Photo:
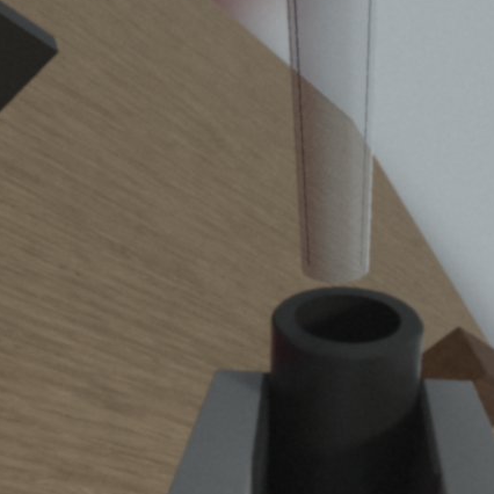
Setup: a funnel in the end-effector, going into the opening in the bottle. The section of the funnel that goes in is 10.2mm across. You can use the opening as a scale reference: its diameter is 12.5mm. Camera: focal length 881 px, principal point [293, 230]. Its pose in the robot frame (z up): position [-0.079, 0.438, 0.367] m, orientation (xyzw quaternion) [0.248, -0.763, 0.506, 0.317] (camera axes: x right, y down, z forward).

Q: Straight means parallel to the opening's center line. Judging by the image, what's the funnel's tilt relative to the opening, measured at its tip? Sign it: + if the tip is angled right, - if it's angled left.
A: 3°
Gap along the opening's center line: 3 mm

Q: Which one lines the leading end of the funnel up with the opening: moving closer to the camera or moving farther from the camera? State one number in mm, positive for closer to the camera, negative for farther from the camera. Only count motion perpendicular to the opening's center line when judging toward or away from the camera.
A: 7

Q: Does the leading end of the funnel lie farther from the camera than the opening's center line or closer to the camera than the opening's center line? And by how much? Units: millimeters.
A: 7 mm farther

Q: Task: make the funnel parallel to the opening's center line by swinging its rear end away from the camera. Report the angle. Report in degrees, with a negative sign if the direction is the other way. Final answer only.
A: 0

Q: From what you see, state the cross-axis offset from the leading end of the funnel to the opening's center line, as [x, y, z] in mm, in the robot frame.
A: [-1.2, 7.0, 1.2]

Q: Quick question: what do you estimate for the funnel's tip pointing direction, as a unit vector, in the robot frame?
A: [-0.75, 0.00, -0.66]

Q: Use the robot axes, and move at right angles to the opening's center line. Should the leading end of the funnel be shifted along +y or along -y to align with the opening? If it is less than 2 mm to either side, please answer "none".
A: +y
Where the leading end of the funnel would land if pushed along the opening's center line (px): [333, 291]
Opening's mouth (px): [347, 317]
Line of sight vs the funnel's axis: 66 degrees
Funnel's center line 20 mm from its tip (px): [333, 109]
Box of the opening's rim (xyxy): [294, 294, 401, 343]
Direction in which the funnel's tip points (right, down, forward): [0.03, 0.93, 0.36]
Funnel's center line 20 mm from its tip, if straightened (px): [343, 109]
